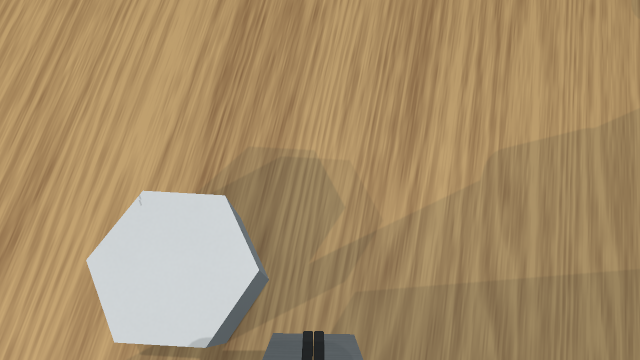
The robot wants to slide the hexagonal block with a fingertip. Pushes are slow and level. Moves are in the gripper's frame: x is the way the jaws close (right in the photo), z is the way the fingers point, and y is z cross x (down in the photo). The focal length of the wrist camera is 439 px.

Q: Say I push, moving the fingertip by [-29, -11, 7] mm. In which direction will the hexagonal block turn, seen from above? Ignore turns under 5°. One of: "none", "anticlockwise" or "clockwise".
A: clockwise
